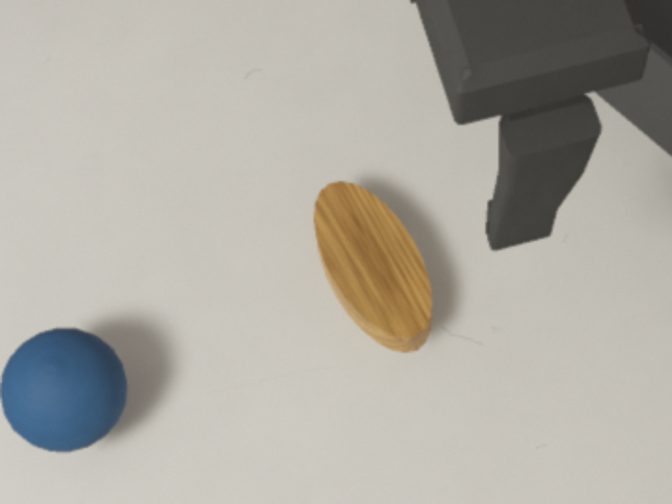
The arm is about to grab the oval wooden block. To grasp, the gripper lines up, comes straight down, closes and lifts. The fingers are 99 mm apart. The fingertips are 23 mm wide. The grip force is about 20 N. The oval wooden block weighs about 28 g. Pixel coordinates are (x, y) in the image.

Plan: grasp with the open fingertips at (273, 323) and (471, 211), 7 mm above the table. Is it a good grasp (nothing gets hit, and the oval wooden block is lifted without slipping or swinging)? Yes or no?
Yes
